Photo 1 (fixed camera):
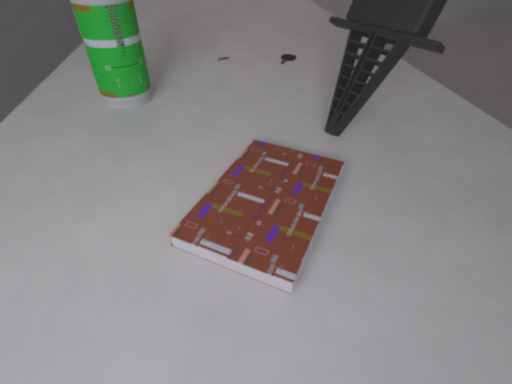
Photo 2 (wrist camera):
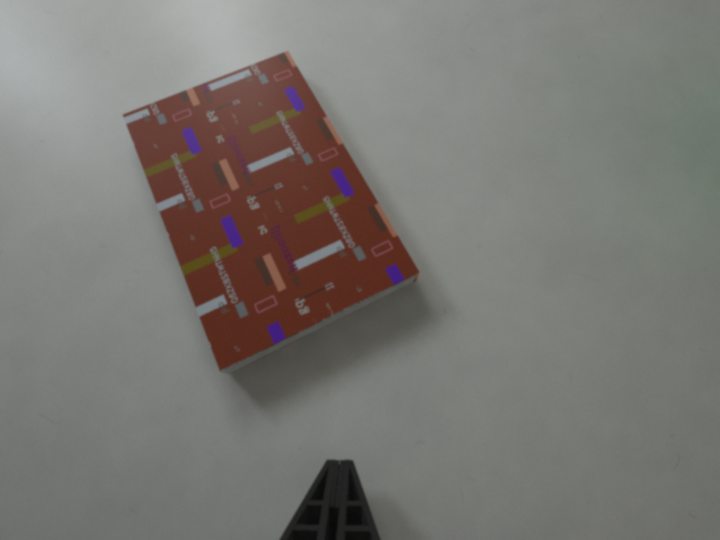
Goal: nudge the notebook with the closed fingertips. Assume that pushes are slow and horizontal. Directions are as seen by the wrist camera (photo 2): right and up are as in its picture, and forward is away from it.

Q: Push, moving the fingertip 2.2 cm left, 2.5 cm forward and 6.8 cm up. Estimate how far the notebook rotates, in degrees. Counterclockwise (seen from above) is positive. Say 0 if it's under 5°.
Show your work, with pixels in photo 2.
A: The push goes from [339, 479] to [293, 301].
In photo 2, it goes mostly up.
The center of mass is at [262, 193].
The push's line passes through the center of mass.
Pushing up, through the center of mass, slides it with almost no turn.
Answer: 0
